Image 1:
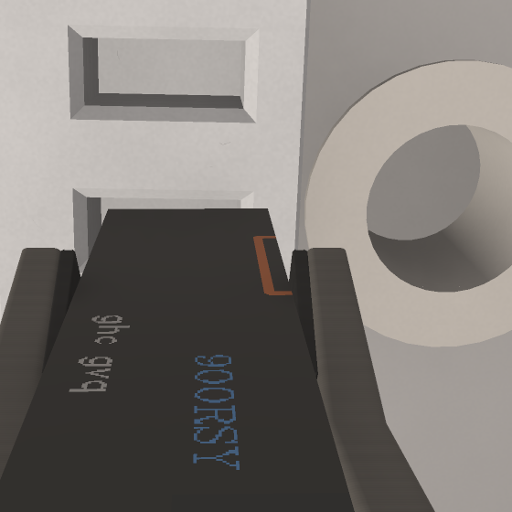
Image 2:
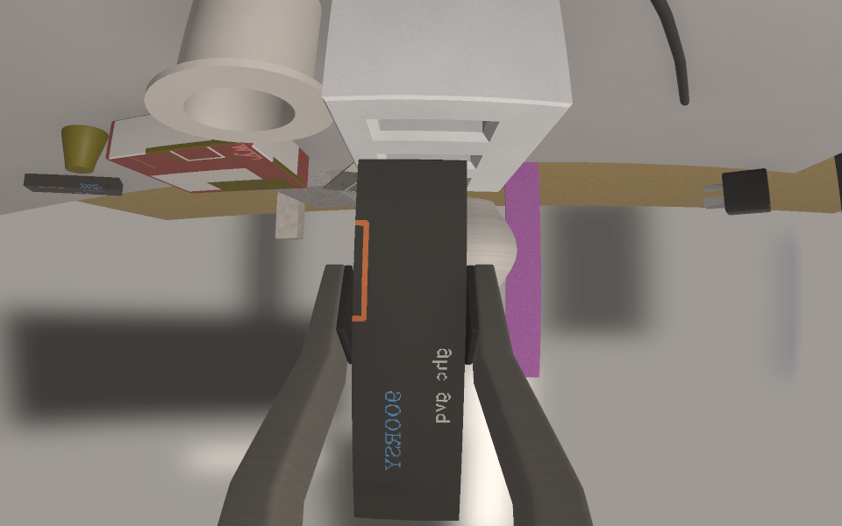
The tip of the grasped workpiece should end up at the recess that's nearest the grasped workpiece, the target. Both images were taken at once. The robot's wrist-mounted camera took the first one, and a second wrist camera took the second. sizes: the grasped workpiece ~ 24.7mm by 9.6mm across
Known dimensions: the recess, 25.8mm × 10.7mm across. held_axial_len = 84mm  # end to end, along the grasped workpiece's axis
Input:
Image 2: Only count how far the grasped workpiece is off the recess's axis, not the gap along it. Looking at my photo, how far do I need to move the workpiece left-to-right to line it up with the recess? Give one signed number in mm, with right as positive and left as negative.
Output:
+4.4 mm

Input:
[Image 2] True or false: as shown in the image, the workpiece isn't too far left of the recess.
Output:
False

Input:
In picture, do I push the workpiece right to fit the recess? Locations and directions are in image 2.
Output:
Yes

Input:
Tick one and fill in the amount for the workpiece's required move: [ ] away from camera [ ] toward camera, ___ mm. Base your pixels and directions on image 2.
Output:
Toward camera, 1.5 mm

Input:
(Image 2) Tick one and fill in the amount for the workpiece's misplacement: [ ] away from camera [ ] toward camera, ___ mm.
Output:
Away from camera, 1.5 mm

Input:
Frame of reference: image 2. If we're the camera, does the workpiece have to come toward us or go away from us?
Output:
toward us
